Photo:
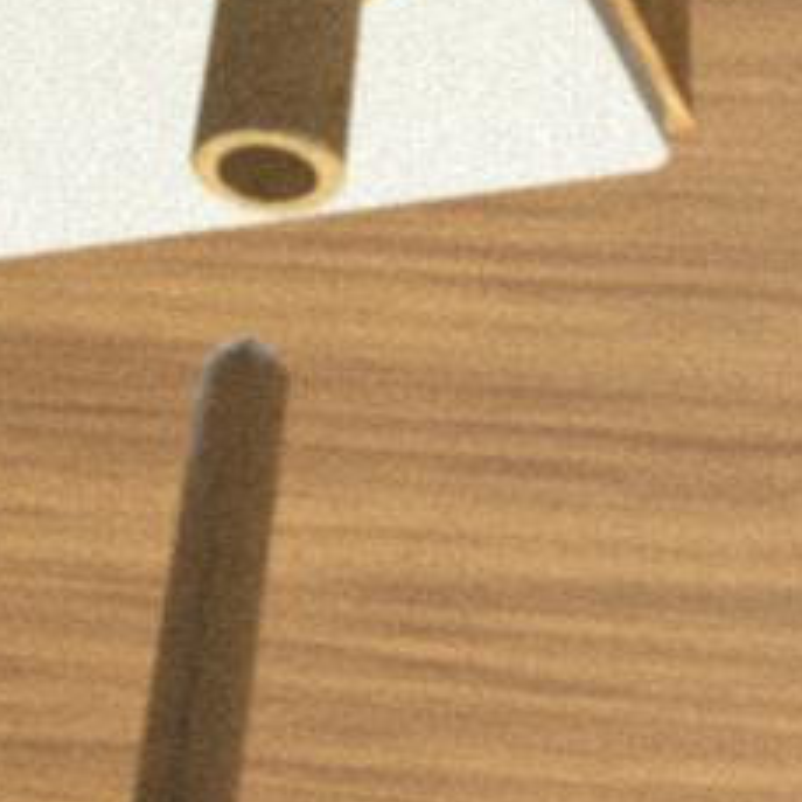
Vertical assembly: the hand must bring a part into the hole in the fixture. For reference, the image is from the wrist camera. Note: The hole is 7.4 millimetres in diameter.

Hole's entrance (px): [266, 174]
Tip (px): [249, 345]
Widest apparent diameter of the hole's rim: 105 px
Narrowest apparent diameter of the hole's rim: 58 px
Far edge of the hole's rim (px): [263, 202]
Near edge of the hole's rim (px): [270, 144]

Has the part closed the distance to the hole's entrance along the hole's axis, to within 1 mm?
No
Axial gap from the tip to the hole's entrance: 14.2 mm
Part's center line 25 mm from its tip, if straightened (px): [197, 742]
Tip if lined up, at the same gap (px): [242, 356]
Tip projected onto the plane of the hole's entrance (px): [273, 162]

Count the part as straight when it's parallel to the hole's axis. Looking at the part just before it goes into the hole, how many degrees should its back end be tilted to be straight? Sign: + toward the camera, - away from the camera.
-3°

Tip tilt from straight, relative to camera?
3° away from the camera.

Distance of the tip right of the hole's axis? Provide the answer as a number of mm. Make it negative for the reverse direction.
0.4

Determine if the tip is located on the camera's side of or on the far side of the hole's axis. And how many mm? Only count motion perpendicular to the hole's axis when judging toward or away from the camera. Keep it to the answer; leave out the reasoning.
Camera's side, 1.6 mm

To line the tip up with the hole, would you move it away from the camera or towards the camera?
Away
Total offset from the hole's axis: 1.6 mm
